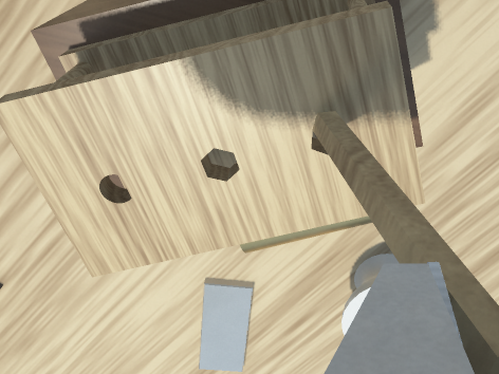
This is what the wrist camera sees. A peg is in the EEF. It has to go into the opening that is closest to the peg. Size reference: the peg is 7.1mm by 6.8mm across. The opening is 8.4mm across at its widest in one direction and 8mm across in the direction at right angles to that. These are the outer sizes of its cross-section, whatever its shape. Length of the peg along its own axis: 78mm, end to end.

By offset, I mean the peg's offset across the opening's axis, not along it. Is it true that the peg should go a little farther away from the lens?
Yes
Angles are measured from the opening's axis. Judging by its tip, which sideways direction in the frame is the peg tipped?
Left
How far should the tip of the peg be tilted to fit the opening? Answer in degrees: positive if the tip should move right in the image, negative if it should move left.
+12°
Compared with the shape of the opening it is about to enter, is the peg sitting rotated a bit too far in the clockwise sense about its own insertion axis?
Yes
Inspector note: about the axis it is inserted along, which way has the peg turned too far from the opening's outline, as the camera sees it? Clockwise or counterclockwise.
clockwise
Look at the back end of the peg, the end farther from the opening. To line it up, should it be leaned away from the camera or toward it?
Away
